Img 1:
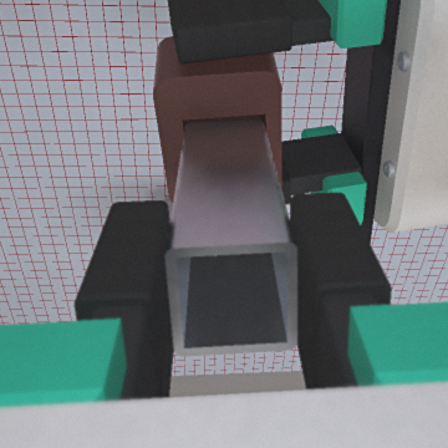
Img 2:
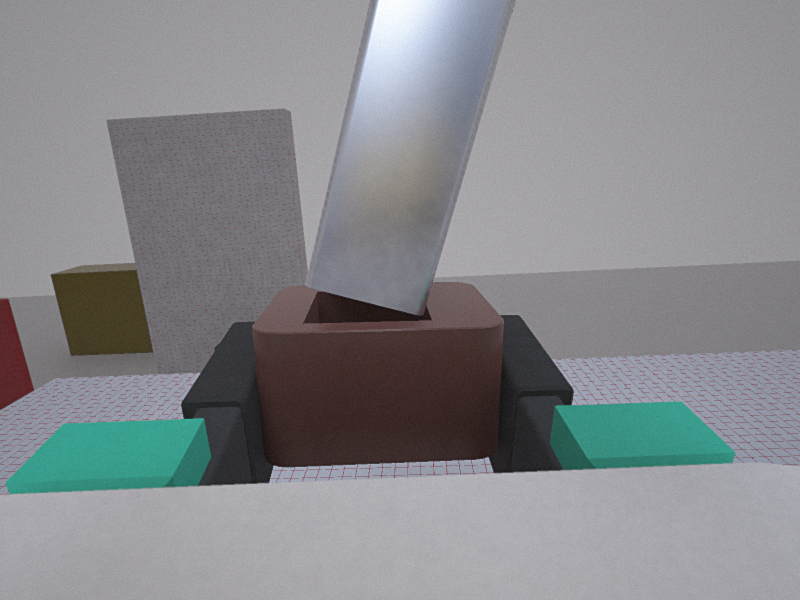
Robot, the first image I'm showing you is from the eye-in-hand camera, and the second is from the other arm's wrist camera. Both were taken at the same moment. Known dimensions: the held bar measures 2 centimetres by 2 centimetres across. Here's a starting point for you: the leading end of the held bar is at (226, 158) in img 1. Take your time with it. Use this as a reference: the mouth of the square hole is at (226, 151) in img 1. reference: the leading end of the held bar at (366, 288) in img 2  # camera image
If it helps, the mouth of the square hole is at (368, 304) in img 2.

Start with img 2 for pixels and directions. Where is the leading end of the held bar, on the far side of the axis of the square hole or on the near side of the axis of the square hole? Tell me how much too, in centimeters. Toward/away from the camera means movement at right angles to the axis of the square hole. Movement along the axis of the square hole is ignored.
0.03 cm to the far side
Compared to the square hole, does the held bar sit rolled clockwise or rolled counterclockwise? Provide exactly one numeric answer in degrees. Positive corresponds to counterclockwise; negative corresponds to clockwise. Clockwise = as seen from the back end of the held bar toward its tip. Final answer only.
-2
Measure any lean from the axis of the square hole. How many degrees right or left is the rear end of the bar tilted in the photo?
16° right.
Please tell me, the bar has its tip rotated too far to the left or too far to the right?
Too far to the left.
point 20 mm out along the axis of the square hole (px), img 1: (230, 200)
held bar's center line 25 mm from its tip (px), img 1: (228, 198)
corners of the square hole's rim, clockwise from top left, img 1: (182, 120), (265, 114), (267, 179), (190, 185)
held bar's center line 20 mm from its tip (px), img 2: (395, 178)
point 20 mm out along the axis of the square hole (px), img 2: (365, 192)
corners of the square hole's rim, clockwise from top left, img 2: (317, 291), (419, 289), (432, 320), (302, 323)
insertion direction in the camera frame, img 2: [0.01, 0.96, 0.26]
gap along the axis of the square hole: 0.30 cm
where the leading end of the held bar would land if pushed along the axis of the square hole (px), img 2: (367, 304)
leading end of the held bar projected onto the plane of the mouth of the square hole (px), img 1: (225, 152)
